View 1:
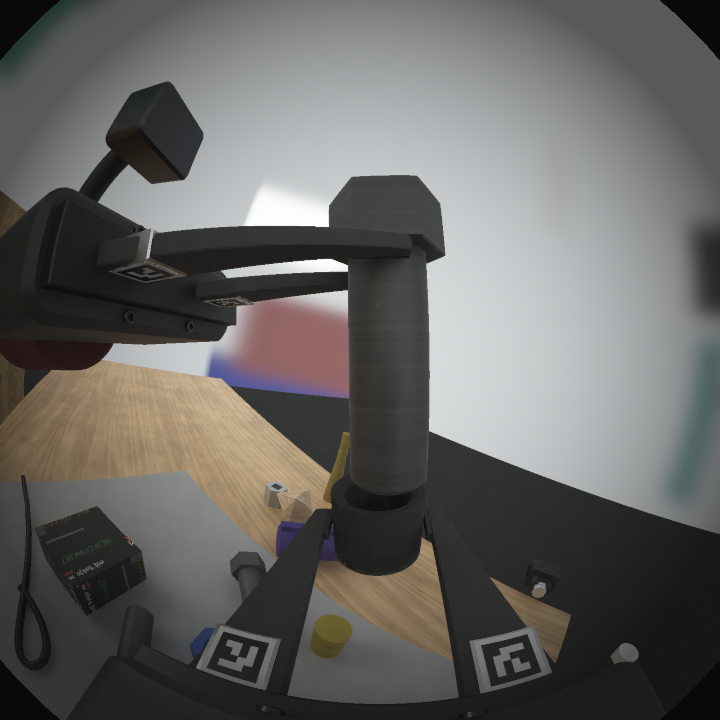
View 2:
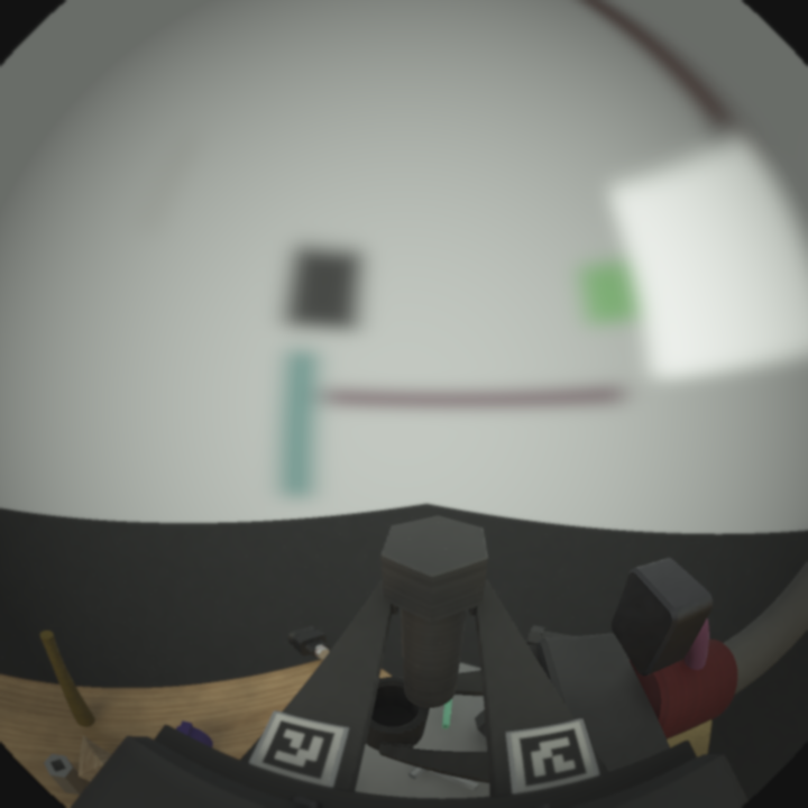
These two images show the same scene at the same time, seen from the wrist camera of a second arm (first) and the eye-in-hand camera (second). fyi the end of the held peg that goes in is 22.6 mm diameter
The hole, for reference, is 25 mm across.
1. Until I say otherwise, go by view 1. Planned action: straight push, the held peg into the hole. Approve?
No. Tilt the held peg's rear end 4° toward the viewer, pivoting on its tip. Shift the held peg 3.4 mm to the left and 15.8 mm away from the viewer. Then guide it straight in.
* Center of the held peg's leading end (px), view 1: (388, 481)
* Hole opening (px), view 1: (378, 489)
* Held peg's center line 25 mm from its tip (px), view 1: (389, 399)
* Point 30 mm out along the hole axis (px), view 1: (378, 410)
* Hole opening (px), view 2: (392, 703)
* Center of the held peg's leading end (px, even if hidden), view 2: (429, 690)
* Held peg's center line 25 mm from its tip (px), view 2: (431, 660)
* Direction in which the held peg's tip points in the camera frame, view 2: [0.02, 0.99, 0.14]
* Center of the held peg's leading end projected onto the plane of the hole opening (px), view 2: (427, 701)
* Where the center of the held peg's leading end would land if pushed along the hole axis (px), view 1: (387, 513)
